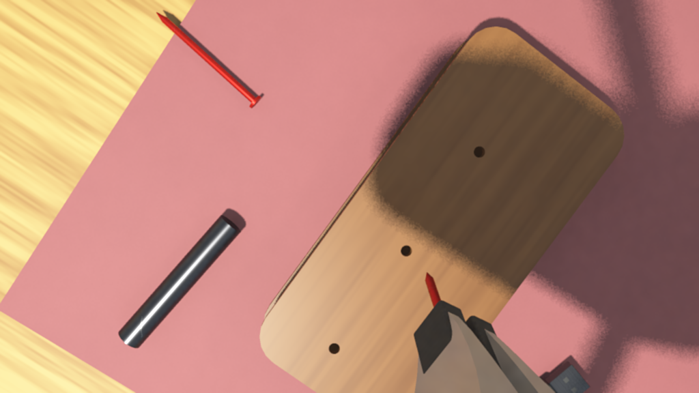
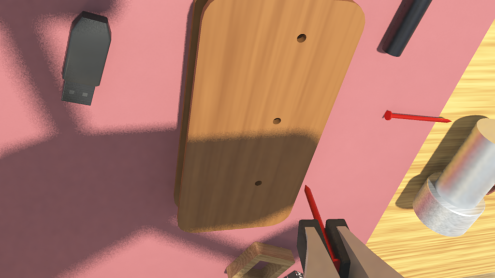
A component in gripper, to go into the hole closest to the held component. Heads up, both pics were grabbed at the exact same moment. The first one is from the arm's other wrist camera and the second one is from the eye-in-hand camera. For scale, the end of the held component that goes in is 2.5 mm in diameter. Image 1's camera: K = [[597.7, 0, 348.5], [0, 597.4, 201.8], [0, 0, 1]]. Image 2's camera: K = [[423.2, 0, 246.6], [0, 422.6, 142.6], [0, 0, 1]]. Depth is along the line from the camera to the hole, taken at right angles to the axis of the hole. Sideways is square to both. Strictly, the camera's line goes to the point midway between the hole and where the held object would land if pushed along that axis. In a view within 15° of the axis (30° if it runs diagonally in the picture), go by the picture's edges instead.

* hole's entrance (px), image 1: (406, 250)
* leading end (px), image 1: (427, 272)
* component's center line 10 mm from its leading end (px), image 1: (433, 292)
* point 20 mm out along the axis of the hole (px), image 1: (415, 260)
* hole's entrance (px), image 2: (276, 121)
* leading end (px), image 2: (305, 185)
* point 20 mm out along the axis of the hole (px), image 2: (289, 150)
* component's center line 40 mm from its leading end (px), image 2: (328, 250)
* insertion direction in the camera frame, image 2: [-0.23, -0.68, 0.70]
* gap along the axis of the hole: 40 mm
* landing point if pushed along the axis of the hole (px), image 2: (277, 121)
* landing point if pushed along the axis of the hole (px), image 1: (406, 250)

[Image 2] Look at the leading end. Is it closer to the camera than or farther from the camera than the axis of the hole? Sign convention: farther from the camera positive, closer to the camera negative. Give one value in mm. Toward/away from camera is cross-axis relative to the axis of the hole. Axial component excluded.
0

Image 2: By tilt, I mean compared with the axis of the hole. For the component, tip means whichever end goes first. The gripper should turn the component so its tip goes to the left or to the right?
So the tip goes to the left.

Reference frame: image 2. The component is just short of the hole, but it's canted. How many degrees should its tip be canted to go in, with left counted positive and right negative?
+2.3°

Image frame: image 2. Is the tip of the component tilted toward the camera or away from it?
away

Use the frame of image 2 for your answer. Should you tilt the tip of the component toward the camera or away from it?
toward

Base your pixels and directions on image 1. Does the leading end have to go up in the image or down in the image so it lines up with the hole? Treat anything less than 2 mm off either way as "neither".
neither
